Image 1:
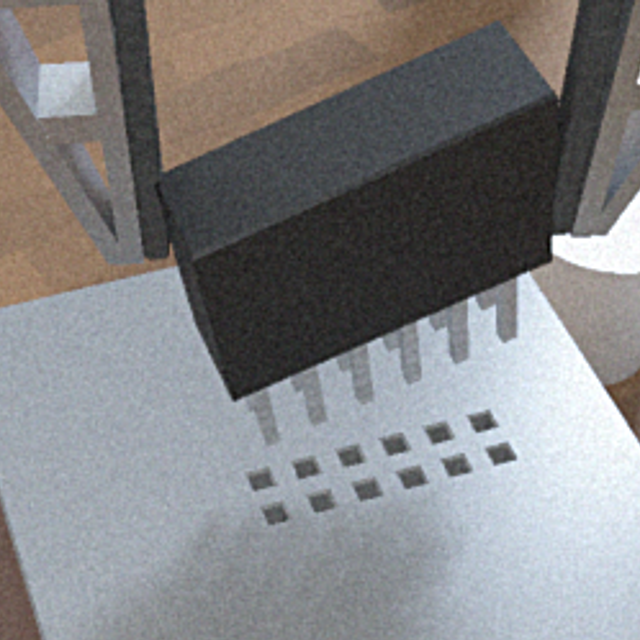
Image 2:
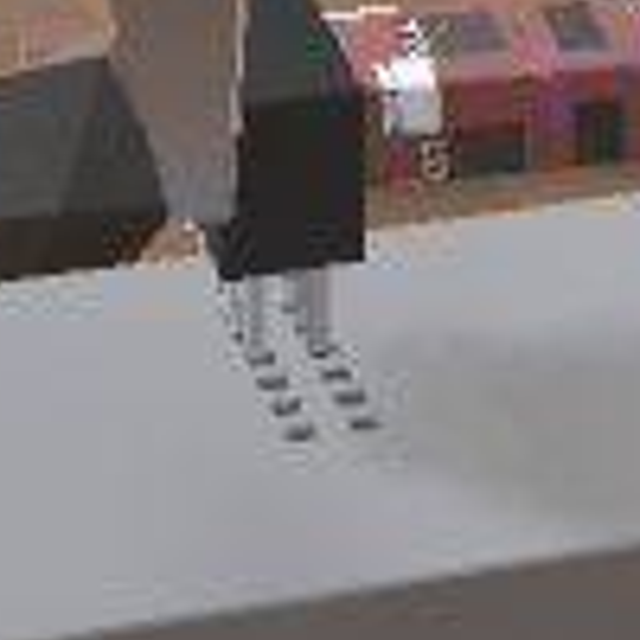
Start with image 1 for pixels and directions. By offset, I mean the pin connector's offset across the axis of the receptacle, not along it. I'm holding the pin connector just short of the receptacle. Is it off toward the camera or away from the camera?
It's off away from the camera.

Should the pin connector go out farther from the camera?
No

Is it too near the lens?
No

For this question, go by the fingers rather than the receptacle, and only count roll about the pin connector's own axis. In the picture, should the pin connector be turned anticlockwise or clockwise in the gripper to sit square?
clockwise

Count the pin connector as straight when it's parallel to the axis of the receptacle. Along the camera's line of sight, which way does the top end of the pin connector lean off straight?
Toward the camera

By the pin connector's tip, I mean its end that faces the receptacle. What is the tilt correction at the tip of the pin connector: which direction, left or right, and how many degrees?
Left, 9°

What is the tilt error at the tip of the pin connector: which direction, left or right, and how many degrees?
Right, 9°

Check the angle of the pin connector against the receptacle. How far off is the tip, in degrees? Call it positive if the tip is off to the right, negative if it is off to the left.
+9°

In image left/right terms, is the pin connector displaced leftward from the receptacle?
Yes

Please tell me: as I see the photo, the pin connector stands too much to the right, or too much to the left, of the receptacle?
Too much to the left
